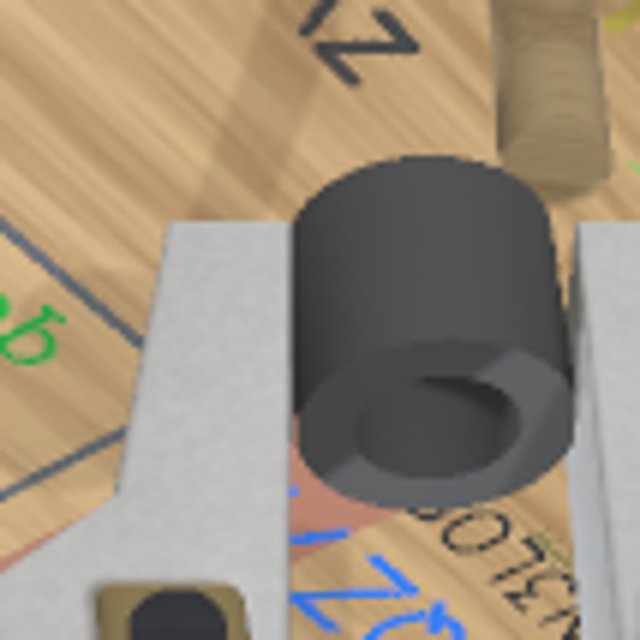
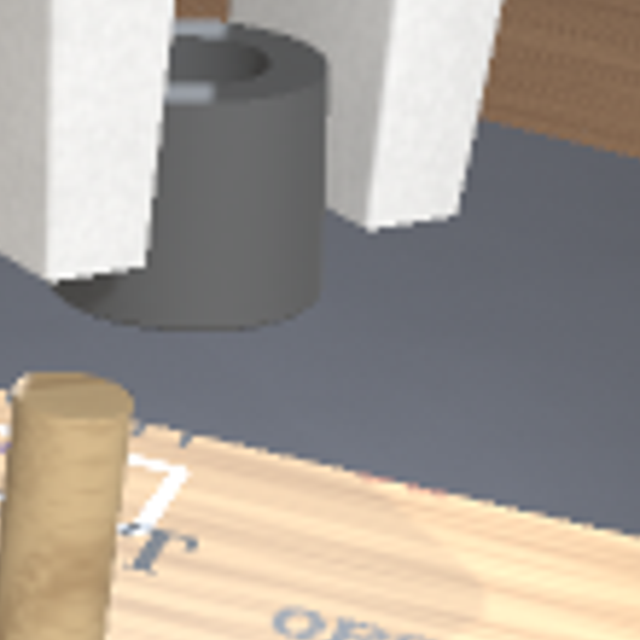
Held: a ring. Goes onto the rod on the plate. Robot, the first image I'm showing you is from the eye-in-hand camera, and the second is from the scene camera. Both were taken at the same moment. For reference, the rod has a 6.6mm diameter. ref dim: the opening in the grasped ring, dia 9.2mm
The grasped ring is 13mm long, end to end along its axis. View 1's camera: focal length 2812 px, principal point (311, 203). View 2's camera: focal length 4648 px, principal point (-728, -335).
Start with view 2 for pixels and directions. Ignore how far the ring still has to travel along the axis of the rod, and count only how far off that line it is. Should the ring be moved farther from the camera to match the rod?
No
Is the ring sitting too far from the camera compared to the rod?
Yes
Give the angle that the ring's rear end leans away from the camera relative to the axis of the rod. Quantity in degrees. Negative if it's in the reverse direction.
1
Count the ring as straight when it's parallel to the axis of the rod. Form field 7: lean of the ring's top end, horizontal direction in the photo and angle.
Left, 5°
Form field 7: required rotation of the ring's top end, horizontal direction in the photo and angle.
Right, 5°
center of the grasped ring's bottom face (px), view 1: (418, 242)
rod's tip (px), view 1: (555, 166)
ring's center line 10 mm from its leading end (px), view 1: (432, 380)
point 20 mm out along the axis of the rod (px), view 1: (579, 425)
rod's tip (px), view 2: (73, 395)
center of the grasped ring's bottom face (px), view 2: (182, 285)
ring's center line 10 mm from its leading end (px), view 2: (186, 116)
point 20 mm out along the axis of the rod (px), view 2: (112, 56)
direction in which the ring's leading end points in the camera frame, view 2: [0.02, 0.98, 0.22]
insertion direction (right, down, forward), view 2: [-0.06, 0.96, 0.26]
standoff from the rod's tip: 5 mm
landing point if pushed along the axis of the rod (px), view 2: (173, 365)
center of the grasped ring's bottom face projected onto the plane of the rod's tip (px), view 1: (416, 183)
